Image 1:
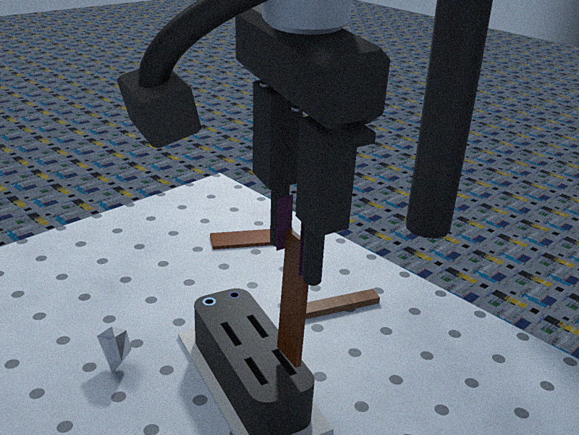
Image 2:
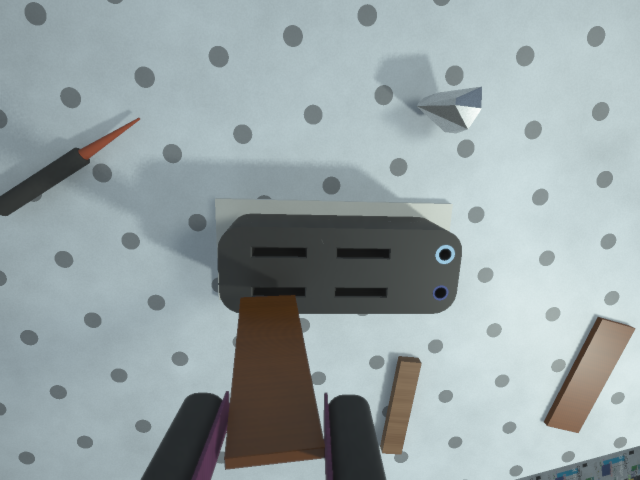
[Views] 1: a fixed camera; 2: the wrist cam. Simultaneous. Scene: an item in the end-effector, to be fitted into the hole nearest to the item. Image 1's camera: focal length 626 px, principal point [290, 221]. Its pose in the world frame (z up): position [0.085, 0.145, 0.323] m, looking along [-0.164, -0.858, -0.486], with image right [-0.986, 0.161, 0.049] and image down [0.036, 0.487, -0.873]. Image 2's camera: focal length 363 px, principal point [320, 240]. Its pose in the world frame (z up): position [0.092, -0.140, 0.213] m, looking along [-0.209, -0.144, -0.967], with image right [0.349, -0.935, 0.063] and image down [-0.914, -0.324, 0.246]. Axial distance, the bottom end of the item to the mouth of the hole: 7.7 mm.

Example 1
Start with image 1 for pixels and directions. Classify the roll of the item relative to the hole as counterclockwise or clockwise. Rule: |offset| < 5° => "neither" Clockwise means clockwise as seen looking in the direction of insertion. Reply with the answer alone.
neither
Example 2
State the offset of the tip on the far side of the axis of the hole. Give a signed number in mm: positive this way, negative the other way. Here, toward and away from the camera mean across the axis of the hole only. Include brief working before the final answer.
Image 1: tip at [288, 356], hole at [283, 361]
Image 2: tip at [268, 299], hole at [278, 292]
Let g be the gap along the axis, d the offset away from image 1's camera, and s the offset to the right in image 1
s ≈ 2.7 mm
In image 1 it looks 3.4 mm out along the axis: 0.75 g + 0.66 d = 3.4
In image 2 it looks -4.4 mm across the axis (right is positive): 0.92 d - 0.4 s = -4.4
Solving: g = 7.7 mm, d = -3.6 mm
Final answer: -3.6
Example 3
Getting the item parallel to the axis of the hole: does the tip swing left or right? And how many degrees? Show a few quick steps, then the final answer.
Tip at [288, 356]
50 mm back along its center line: [294, 285]
If it were straight, that would be at [292, 290]
The difference has a component of 1.9 px right
At about 1.69 px/mm, that's 1.9 / 1.69 = 1.1 mm
Its rear end leans asin(1.1 / 50) = 1° that way, so its tip points left
Final answer: Right, 1°
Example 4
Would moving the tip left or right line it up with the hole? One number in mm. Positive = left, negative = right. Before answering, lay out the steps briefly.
Tip at [288, 356], hole at [283, 361]
Gap along the axis ≈ 7.7 mm
Pushed straight in, it lands at [288, 365]
Its miss has a component of 4.3 px right
Scale that way ≈ 1.58 px/mm
Offset = 4.3 / 1.58 = 2.7 mm
Final answer: 2.7
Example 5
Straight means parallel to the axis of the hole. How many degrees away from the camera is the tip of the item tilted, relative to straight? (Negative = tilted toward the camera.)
-7°
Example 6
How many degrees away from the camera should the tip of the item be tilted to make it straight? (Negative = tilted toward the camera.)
7°
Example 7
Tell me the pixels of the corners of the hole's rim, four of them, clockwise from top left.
[272, 350], [278, 349], [296, 373], [290, 375]
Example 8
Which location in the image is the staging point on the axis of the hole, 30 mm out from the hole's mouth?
[286, 324]
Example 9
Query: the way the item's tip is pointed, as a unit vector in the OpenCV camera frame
[-0.08, 0.92, 0.37]
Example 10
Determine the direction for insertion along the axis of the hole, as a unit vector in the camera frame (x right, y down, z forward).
[-0.05, 0.87, 0.49]
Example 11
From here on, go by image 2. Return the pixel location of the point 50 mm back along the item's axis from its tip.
[271, 373]
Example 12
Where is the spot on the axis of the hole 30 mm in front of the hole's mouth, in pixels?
[275, 321]
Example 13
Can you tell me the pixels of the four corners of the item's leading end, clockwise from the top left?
[240, 297], [295, 294], [295, 302], [240, 304]
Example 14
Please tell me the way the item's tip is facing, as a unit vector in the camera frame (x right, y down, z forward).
[-0.16, -0.32, 0.93]
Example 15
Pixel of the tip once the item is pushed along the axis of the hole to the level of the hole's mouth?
[269, 293]
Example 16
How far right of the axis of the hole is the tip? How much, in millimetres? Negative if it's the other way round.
-4.3
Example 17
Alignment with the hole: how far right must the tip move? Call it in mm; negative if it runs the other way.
4.3
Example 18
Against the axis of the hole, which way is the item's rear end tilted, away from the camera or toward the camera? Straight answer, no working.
Away
